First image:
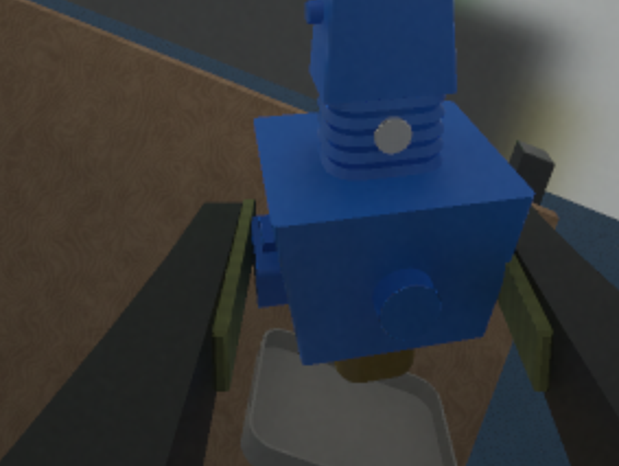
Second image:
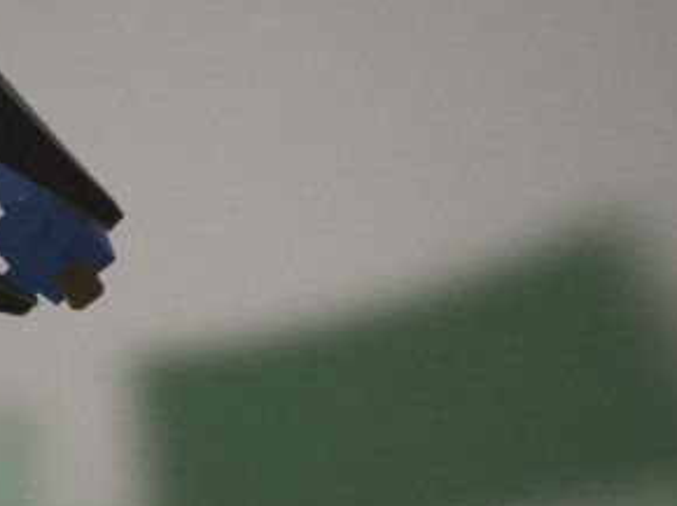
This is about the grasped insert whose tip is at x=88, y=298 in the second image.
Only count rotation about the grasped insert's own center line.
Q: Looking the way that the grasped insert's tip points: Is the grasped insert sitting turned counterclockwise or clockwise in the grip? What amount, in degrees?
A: counterclockwise, 11 degrees
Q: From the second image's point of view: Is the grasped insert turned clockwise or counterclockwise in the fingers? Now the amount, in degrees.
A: clockwise, 11 degrees
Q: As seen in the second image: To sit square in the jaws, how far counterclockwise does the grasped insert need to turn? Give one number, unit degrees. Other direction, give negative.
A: +11
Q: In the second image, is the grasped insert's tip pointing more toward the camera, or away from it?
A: toward
